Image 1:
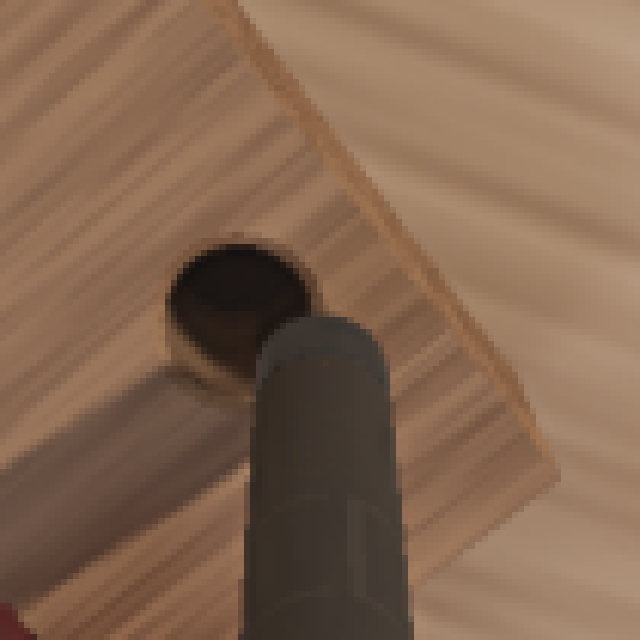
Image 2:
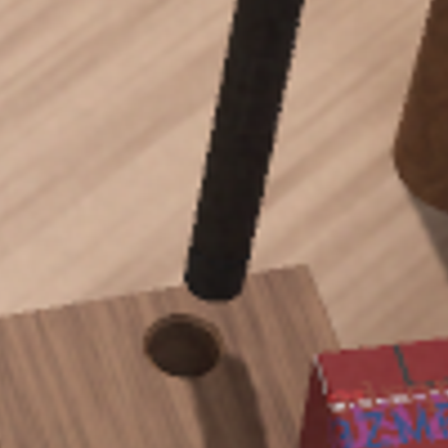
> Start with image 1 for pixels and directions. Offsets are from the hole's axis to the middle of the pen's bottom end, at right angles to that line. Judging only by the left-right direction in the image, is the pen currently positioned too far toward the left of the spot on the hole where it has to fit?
No

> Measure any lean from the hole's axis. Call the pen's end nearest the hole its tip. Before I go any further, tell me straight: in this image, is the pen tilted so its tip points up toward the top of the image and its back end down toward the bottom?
Yes

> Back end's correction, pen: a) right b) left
a

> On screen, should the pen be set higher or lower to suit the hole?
higher

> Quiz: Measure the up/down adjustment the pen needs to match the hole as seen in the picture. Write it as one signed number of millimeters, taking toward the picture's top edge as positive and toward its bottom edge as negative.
+2 mm
